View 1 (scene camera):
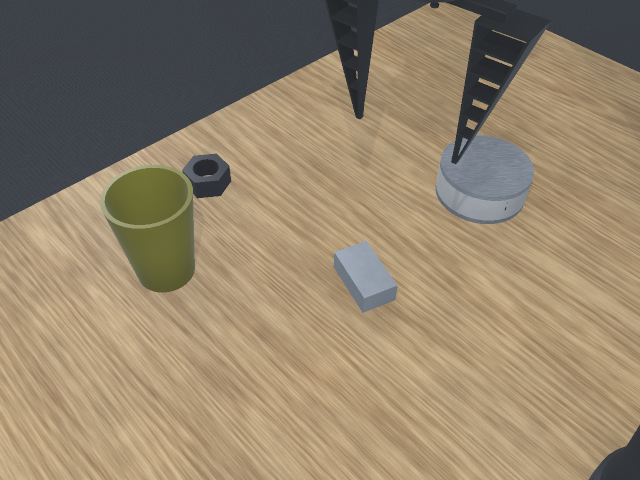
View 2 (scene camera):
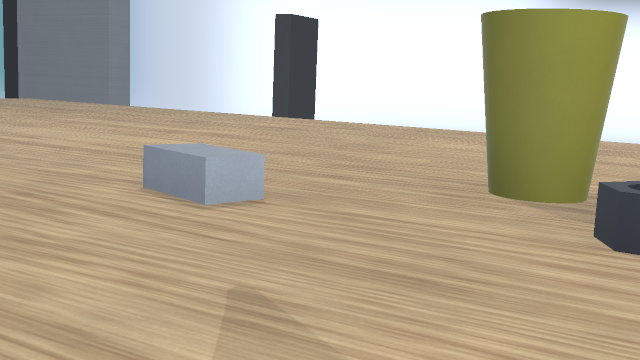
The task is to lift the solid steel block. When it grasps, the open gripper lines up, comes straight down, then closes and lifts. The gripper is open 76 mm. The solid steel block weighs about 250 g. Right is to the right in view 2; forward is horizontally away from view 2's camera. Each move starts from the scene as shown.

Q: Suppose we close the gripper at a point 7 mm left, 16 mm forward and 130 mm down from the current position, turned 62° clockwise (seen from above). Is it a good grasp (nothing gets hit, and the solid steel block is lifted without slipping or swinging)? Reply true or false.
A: false

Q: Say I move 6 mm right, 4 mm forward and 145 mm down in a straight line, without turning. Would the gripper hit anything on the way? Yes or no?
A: Yes

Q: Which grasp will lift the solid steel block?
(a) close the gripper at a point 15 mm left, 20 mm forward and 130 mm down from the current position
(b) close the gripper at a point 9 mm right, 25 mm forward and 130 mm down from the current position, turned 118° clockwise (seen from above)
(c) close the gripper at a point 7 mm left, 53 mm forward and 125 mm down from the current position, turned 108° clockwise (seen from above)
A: (b)

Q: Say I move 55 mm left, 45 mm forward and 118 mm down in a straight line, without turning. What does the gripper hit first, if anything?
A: Nothing

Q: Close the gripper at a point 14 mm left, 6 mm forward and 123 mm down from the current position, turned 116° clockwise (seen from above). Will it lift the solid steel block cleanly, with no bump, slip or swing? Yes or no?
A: No

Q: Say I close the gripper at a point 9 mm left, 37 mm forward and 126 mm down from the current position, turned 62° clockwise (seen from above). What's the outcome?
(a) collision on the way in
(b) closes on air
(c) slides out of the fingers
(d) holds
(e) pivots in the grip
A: c

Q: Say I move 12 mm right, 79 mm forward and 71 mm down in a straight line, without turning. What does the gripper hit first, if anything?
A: Nothing

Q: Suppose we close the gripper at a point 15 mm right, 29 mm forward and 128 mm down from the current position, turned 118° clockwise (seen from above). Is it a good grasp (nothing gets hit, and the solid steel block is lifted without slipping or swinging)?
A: Yes

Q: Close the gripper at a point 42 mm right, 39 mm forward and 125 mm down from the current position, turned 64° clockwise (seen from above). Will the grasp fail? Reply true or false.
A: true

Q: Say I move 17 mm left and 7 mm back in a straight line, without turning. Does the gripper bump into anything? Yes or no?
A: No

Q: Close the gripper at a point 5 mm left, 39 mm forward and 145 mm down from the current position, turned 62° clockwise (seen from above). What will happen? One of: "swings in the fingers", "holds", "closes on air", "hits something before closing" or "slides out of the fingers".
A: hits something before closing
